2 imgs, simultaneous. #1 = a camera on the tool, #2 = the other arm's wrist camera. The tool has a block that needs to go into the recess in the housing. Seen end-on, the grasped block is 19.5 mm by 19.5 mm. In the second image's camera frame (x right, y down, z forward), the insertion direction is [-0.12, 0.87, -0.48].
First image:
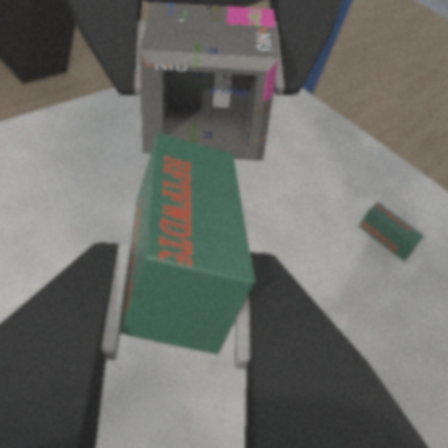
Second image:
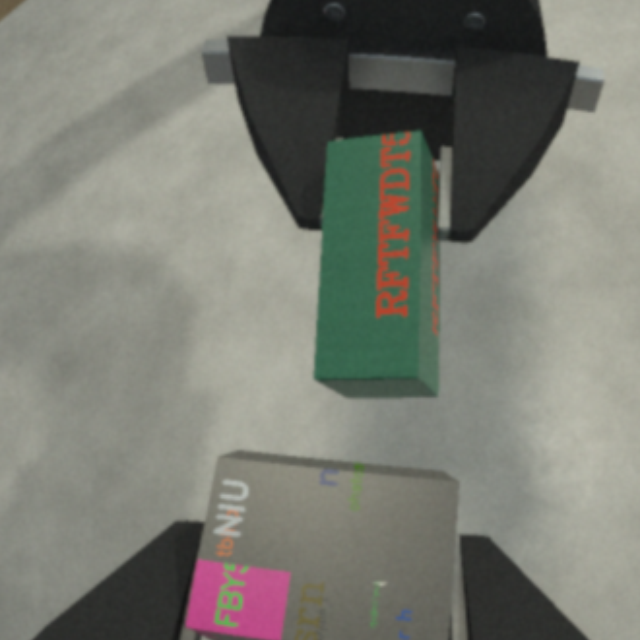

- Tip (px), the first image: (184, 176)
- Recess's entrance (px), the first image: (207, 109)
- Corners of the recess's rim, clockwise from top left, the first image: (162, 69), (257, 75), (248, 145), (162, 140)
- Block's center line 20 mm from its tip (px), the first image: (184, 219)
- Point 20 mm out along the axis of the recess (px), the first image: (204, 159)
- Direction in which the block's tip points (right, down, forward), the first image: [-0.04, -0.39, 0.92]
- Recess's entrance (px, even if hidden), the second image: (338, 489)
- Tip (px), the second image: (379, 389)
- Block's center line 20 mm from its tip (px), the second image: (382, 289)
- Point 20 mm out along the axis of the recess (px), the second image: (352, 386)
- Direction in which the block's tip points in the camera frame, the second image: [-0.05, 0.98, -0.21]
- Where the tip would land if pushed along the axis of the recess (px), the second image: (367, 499)
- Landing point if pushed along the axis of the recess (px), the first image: (189, 119)
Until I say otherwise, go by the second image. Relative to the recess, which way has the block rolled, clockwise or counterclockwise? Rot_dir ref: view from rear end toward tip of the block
Clockwise
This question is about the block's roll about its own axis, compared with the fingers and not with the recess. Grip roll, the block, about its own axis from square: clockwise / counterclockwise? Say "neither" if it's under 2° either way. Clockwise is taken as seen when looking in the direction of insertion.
Clockwise
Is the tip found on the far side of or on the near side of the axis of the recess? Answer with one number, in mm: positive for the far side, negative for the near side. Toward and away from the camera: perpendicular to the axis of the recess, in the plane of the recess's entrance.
+3.9
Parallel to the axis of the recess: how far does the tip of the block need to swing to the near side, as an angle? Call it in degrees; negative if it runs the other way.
+16
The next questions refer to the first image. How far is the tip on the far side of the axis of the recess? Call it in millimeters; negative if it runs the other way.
+4.2
